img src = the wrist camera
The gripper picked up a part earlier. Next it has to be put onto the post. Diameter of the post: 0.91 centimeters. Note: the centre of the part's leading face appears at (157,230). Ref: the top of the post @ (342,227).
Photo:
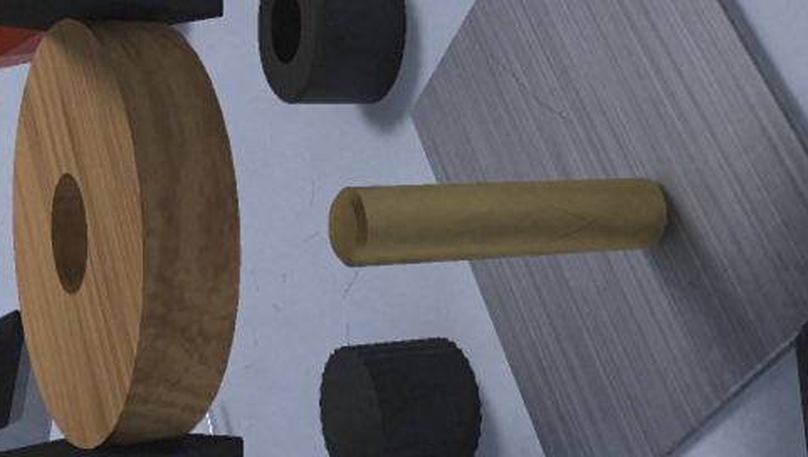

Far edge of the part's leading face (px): (93,233)
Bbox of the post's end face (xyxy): [328, 194, 356, 260]
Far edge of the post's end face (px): (328,228)
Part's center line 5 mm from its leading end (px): (108,232)
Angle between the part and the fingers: 26 deg
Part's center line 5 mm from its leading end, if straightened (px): (107,232)
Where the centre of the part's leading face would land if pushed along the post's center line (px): (371,220)
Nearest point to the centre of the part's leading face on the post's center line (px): (135,237)
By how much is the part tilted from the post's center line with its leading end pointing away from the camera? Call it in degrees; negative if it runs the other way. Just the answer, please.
+2
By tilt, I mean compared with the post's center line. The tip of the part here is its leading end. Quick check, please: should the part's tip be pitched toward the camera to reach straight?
Yes
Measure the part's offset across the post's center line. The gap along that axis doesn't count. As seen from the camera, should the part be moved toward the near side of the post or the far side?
far
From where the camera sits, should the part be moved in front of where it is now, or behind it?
behind
